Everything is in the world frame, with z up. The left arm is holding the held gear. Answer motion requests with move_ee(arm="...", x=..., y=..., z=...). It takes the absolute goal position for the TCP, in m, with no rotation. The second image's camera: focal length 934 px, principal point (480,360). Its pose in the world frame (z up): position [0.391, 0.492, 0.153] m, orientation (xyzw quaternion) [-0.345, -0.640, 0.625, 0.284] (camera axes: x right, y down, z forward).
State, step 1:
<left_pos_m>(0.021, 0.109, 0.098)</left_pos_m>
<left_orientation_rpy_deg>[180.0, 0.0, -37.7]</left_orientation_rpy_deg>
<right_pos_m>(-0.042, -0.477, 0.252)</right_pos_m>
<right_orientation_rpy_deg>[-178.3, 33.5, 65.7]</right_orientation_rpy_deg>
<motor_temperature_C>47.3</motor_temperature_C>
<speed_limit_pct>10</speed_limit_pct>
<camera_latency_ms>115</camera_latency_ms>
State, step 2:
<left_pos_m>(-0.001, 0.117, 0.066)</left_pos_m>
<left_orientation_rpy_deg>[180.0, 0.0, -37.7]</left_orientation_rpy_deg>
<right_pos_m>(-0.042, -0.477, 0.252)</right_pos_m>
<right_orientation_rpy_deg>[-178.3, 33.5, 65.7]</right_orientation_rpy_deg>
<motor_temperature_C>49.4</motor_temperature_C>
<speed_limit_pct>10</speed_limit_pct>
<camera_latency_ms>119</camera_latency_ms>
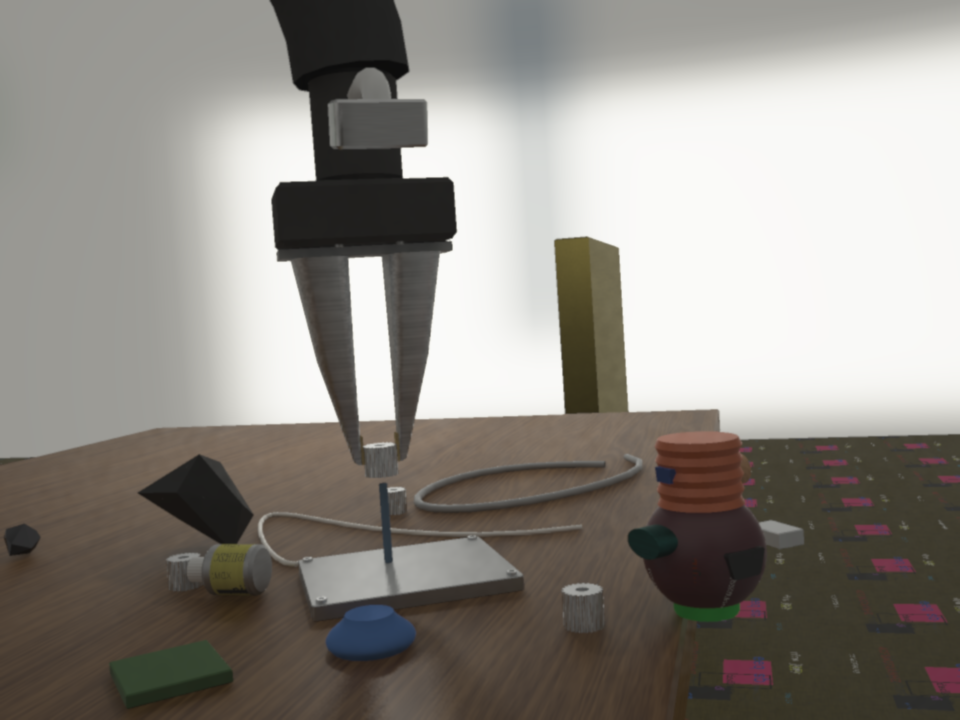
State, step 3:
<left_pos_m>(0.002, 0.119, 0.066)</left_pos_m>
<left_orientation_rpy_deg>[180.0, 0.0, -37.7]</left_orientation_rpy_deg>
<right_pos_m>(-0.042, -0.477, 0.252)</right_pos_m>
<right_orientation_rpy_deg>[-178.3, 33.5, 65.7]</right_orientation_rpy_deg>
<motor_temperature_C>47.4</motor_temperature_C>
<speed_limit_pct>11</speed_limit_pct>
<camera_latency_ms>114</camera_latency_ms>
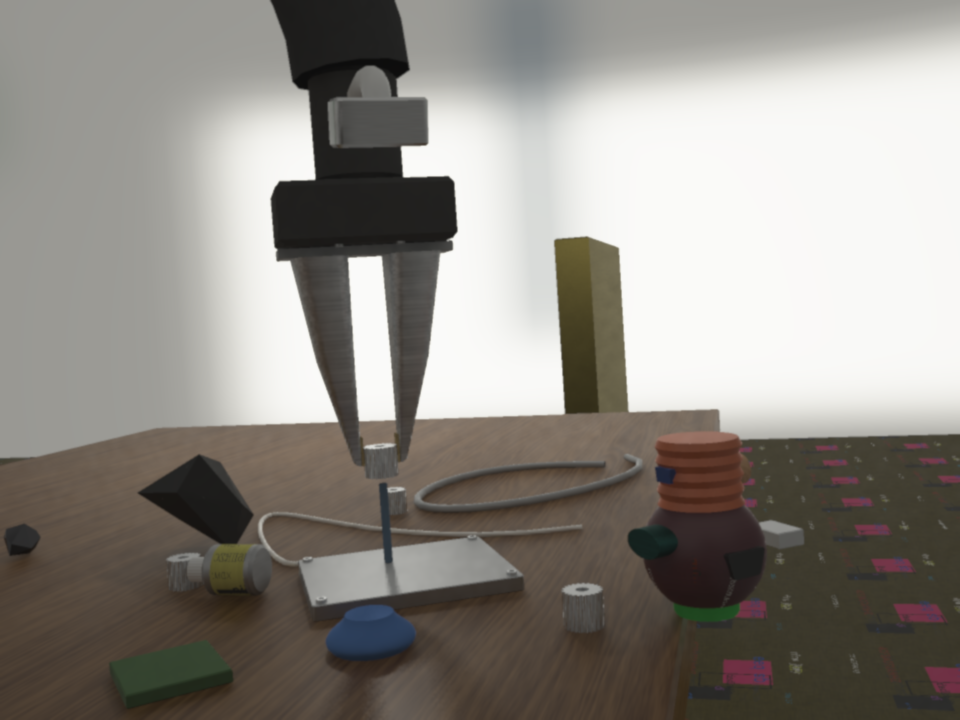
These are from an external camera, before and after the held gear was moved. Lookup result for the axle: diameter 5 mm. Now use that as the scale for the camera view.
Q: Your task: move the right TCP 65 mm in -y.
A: move_ee(arm="right", x=-0.042, y=-0.542, z=0.252)
